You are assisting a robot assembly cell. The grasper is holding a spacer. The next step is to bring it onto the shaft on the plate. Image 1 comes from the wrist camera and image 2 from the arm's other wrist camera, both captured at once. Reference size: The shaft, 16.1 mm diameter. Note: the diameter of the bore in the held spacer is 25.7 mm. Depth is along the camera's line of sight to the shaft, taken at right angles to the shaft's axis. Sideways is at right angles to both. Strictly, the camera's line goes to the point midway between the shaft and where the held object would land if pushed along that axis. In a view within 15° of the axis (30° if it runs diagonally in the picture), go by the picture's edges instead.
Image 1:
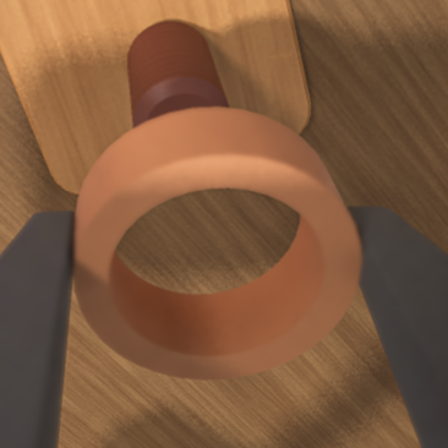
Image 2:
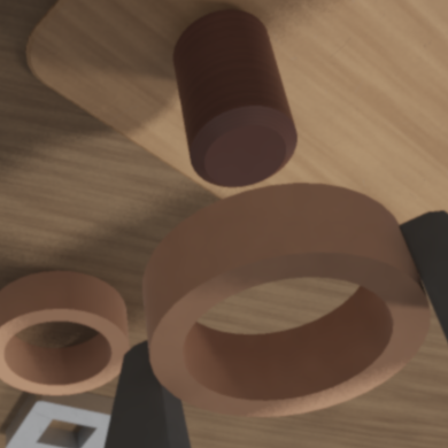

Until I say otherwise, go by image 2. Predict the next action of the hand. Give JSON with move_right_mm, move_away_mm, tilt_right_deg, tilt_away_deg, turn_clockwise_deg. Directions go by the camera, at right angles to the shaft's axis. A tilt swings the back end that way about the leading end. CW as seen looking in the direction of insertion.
{"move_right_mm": 0.3, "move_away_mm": 0.6, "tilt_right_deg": 0, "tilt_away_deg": 0, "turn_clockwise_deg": 0}
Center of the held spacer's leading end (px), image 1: (203, 220)
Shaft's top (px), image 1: (183, 127)
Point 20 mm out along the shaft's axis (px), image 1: (197, 195)
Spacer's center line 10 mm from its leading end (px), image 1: (213, 267)
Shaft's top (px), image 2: (244, 157)
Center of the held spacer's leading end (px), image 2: (269, 275)
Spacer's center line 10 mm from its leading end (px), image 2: (282, 333)
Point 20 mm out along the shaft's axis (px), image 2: (266, 252)
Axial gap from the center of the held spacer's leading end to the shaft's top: 24.9 mm
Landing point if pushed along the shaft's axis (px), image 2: (241, 154)
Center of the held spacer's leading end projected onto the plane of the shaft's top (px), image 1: (183, 130)

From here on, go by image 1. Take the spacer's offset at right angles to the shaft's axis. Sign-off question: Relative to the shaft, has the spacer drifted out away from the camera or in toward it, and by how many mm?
Out away from the camera, 0.7 mm

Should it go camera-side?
Yes.
